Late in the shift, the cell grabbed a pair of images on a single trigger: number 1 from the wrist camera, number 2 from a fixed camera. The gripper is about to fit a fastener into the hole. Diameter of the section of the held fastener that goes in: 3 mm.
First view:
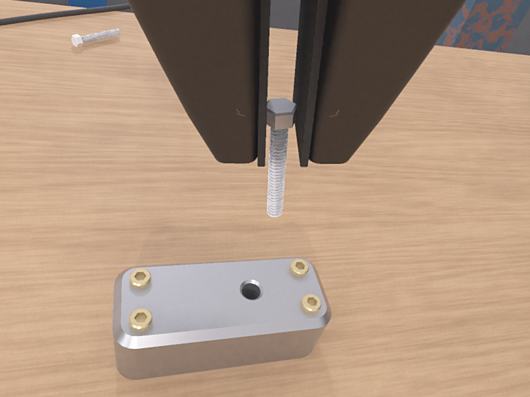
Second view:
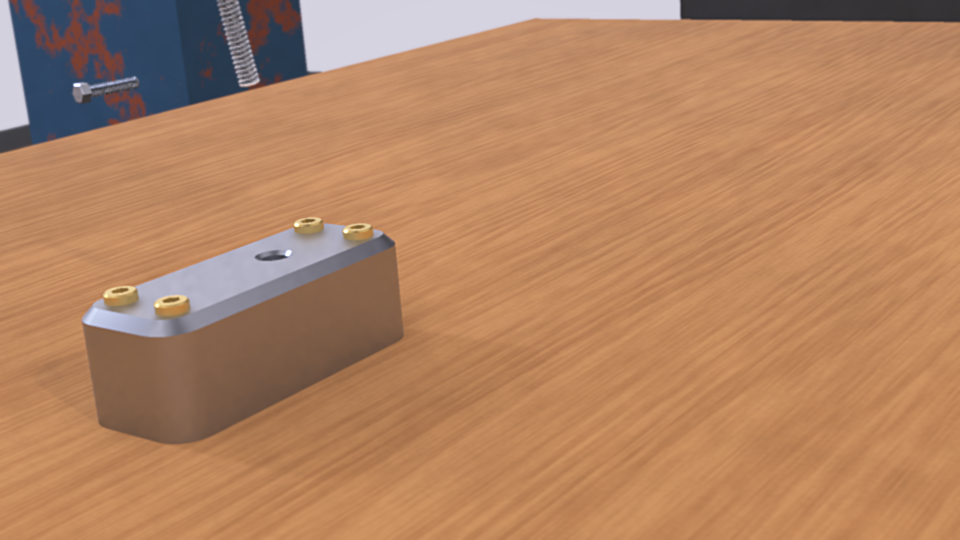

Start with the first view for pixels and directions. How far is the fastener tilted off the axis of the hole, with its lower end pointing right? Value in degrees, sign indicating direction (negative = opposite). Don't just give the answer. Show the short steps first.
Lower end at (274, 212)
20 mm back along its center line: (279, 123)
If it were straight, that would be at (301, 124)
The difference has a component of 20.7 px left
At about 6.37 px/mm, that's 20.7 / 6.37 = 3.2 mm
Its top leans asin(3.2 / 20) = 9° that way, so its lower end points right
Answer: 9

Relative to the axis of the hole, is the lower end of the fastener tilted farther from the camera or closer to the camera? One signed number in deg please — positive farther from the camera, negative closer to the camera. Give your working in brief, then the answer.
If it were straight, the fastener would be seen about 46° from end-on
It's seen about 44° from end-on
Its top leans 46 - 44 = 2° closer to the camera, so its lower end points farther from the camera
Answer: 2

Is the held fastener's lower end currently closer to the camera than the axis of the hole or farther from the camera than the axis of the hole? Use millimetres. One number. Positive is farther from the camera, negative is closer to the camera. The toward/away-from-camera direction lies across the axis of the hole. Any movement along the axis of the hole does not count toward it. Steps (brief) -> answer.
The first view: lower end at (274, 212), hole at (251, 289)
The second view: lower end at (249, 83), hole at (273, 255)
Let g be the gap along the axis, d the offset away from the first view's camera, and s the offset to the right in the first view
s ≈ -0.2 mm
In the first view it looks 15.0 mm out along the axis: 0.57 g + 0.82 d = 15.0
In the second view it looks 24.3 mm out along the axis: 0.96 g + 0.25 d + 0.09 s = 24.3
Solving: g = 25.1 mm, d = 0.8 mm
Answer: 0.8
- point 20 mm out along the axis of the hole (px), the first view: (269, 232)
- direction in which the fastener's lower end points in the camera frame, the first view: [-0.03, 0.72, 0.69]
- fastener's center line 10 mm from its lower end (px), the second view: (231, 14)
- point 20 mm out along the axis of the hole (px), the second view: (257, 119)
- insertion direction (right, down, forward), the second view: [0.07, 0.95, 0.29]
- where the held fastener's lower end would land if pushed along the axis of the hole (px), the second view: (270, 254)
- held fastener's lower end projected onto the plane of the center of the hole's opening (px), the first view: (251, 286)
